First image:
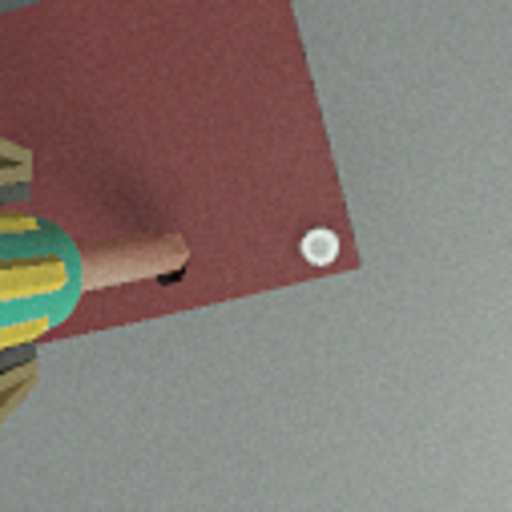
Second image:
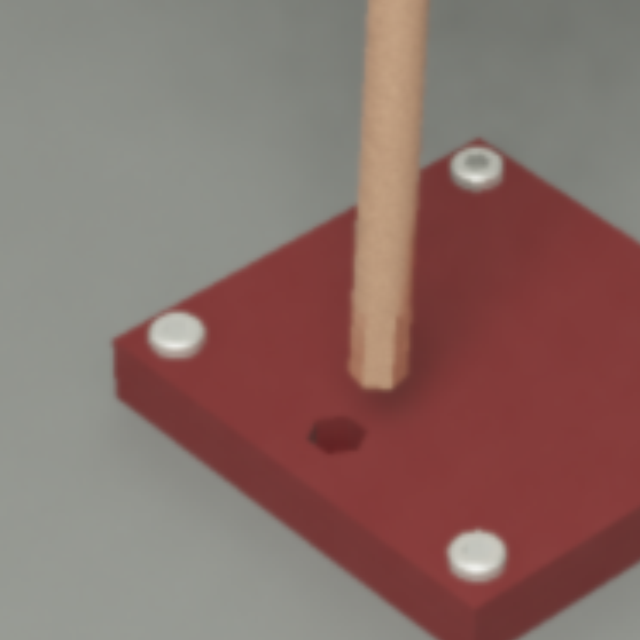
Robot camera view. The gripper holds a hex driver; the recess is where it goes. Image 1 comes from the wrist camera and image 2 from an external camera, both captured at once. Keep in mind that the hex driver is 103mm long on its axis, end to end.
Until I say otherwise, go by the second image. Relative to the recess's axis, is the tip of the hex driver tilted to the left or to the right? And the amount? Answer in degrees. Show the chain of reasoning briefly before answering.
Tip at (378, 376)
30 mm back along its center line: (390, 148)
If it were straight, that would be at (378, 163)
The difference has a component of 11.9 px to the right
At about 9.16 px/mm, that's 11.9 / 9.16 = 1.3 mm
Its tail end leans asin(1.3 / 30) = 2° that way, so its tip points to the left
So: Left, 2°
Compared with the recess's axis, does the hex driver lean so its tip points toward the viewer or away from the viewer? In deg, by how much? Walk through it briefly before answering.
Tip at (378, 376)
30 mm back along its center line: (390, 148)
If it were straight, that would be at (378, 163)
The difference has a component of 15.9 px away from the viewer
At about 5.55 px/mm, that's 15.9 / 5.55 = 2.9 mm
Its tail end leans asin(2.9 / 30) = 6° that way, so its tip points toward the viewer
So: Toward, 6°
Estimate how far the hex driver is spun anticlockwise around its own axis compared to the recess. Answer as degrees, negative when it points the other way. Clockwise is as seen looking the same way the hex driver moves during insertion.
-15
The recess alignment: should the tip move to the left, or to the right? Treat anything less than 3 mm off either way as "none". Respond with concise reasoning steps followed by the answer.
Tip at (378, 376), recess at (337, 434)
Gap along the axis ≈ 9.2 mm
Pushed straight in, it lands at (377, 437)
Its miss has a component of 40.9 px to the right
Scale that way ≈ 8.64 px/mm
Offset = 40.9 / 8.64 = 4.7 mm
So: Left
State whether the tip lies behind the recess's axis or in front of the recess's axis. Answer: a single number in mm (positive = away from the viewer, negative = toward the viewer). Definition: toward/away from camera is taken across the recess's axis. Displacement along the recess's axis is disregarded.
-0.6
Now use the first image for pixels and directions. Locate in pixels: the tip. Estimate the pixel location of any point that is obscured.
(171, 251)
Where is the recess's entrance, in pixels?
(167, 267)
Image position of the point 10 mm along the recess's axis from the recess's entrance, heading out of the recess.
(155, 275)
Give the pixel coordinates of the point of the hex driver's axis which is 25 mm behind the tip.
(124, 258)
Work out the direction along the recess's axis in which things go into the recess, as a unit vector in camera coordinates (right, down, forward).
[0.16, -0.01, 0.99]
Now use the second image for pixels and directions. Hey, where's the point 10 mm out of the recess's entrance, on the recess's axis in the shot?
(336, 367)
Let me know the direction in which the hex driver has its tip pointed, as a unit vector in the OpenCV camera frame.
[-0.04, 0.76, 0.65]
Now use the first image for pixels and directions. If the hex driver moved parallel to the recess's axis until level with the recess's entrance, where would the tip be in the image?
(182, 244)
